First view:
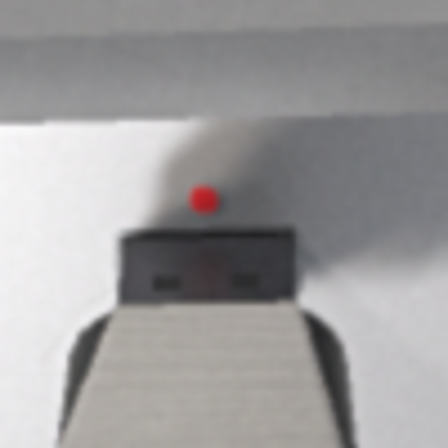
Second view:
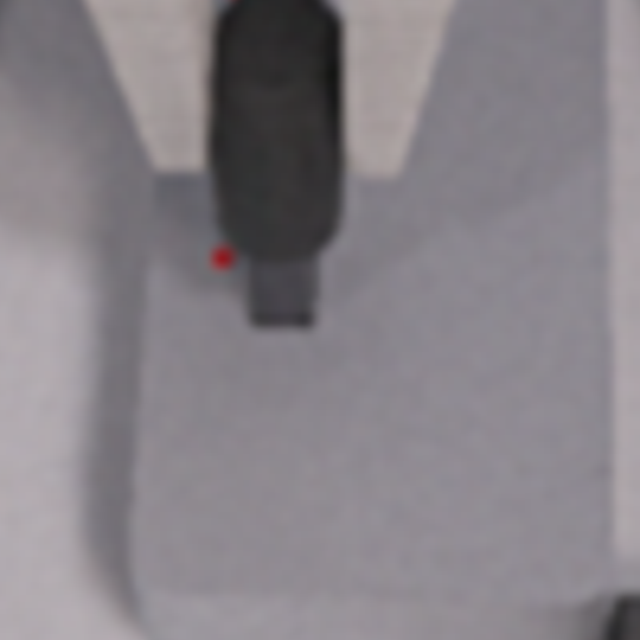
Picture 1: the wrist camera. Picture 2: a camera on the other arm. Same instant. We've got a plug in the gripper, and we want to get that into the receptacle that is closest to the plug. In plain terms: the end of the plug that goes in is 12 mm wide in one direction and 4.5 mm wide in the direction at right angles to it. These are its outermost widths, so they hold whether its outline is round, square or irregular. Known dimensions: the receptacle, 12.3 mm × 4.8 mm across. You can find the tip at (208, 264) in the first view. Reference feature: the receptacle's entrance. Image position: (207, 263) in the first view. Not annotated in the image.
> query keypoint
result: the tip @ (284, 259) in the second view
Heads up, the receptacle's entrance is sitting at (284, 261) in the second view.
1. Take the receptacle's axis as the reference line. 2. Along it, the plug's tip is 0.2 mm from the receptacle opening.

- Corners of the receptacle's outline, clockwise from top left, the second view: (259, 198), (316, 200), (311, 325), (252, 323)

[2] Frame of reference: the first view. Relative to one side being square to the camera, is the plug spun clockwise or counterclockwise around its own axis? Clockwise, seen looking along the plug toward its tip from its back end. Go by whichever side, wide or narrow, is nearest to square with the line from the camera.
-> Counterclockwise
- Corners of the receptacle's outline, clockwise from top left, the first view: (117, 235), (294, 231), (297, 291), (122, 295)

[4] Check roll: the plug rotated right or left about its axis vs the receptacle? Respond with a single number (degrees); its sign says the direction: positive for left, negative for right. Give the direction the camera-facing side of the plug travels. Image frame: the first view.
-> 0
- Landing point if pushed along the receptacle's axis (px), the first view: (208, 263)
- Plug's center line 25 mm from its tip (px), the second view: (277, 69)
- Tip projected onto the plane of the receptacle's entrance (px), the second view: (284, 260)

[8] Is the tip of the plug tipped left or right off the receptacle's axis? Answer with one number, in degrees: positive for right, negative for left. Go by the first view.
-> 0
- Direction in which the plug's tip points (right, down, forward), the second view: [-0.01, 0.42, 0.91]
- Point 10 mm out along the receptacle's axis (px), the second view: (282, 191)
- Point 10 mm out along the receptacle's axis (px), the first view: (205, 348)
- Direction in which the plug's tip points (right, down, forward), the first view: [0.06, -0.31, 0.95]

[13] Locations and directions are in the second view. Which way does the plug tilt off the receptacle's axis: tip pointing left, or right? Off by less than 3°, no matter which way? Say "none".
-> none
